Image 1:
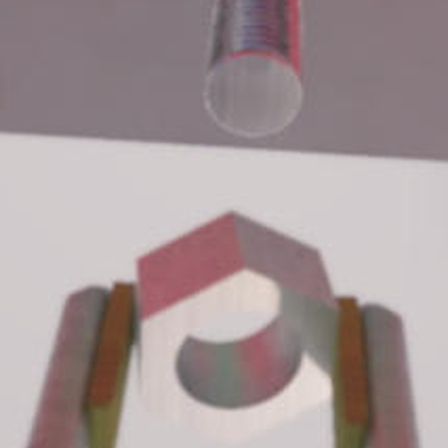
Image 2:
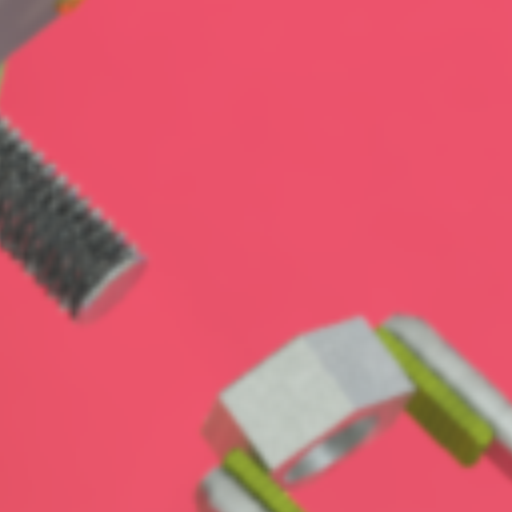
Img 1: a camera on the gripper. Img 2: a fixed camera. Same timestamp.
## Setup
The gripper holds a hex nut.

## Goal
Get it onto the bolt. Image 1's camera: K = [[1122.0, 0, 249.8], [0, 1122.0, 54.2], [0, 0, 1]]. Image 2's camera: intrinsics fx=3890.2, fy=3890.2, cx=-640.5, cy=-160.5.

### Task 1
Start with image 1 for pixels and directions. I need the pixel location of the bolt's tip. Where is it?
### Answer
x=252, y=95
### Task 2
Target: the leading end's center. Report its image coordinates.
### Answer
x=225, y=294
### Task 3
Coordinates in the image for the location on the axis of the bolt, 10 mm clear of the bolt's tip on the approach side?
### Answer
x=249, y=151
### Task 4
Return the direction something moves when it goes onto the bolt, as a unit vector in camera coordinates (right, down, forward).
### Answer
[0.03, -0.47, 0.88]
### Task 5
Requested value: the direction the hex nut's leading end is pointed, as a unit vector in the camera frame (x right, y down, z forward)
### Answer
[-0.15, -0.45, 0.88]
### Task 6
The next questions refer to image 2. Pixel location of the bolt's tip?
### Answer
x=115, y=293
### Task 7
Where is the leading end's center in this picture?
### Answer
x=278, y=372
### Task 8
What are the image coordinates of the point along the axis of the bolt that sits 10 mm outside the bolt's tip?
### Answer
x=190, y=366
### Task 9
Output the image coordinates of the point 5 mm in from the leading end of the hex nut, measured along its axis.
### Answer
x=310, y=416
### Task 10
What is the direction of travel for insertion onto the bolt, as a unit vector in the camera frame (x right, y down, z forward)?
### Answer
[-0.64, -0.65, 0.41]
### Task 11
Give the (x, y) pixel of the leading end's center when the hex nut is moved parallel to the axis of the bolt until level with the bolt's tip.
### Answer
x=140, y=239
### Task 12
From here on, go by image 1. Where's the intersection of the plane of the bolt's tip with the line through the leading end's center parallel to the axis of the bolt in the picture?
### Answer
x=234, y=180
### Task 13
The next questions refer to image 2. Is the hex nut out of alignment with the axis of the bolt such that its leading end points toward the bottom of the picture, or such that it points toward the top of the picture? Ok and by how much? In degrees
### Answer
up, 10°
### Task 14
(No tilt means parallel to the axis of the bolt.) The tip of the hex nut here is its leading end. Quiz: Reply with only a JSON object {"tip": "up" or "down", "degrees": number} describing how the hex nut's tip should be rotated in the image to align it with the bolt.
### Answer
{"tip": "down", "degrees": 10}
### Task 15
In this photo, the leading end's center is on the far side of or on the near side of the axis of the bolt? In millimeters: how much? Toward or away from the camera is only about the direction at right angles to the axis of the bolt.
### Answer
near side, 9 mm
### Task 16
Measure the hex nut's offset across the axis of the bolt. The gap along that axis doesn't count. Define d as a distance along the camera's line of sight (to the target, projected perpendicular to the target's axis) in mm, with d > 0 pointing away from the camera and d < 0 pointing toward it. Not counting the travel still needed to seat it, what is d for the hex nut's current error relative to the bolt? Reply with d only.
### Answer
-9
